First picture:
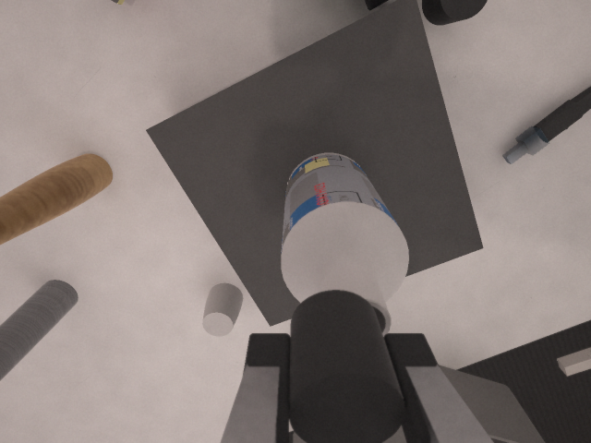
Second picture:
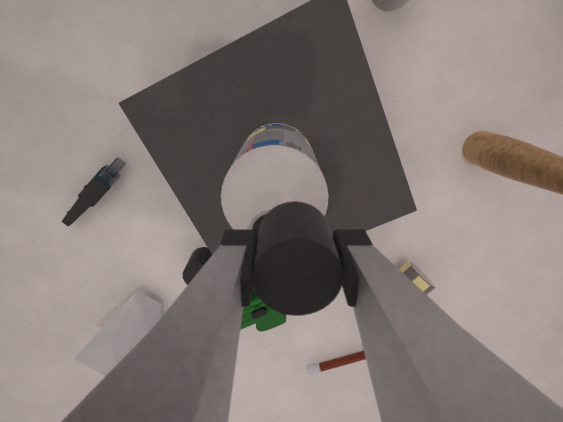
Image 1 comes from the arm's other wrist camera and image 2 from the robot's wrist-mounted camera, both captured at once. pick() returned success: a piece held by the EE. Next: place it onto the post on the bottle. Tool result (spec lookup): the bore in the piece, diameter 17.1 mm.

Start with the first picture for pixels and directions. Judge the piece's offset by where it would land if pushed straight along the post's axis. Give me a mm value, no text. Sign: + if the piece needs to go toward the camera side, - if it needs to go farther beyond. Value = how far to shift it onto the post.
-1.7
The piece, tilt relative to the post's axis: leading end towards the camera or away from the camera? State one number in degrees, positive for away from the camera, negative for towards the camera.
0.0
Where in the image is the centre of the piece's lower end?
[333, 324]
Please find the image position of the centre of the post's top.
[359, 325]
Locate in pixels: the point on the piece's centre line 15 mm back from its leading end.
[341, 375]
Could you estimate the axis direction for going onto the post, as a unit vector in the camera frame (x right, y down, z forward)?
[0.00, -0.42, 0.91]
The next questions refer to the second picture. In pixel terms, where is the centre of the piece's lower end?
[294, 233]
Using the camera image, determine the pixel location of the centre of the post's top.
[272, 232]
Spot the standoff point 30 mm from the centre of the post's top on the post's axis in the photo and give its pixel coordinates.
[269, 293]
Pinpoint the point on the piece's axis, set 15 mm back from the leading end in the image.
[296, 259]
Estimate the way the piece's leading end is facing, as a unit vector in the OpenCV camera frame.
[0.00, -0.38, 0.93]
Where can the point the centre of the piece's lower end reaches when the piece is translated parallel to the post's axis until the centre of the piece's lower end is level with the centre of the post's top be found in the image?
[294, 233]
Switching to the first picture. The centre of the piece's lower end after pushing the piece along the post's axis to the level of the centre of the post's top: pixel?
[333, 324]
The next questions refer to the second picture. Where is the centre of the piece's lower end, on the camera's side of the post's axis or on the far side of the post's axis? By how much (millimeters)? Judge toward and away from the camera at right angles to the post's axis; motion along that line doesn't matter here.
0.4 mm to the far side
